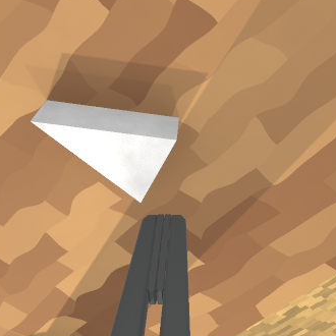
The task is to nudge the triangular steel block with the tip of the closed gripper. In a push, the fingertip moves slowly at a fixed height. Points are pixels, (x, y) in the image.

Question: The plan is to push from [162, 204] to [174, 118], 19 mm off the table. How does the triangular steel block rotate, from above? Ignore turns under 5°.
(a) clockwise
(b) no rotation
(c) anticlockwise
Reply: c

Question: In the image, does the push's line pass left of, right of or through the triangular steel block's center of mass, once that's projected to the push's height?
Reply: Right of it

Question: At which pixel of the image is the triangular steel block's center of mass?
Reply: [121, 144]

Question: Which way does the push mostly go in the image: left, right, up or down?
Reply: up
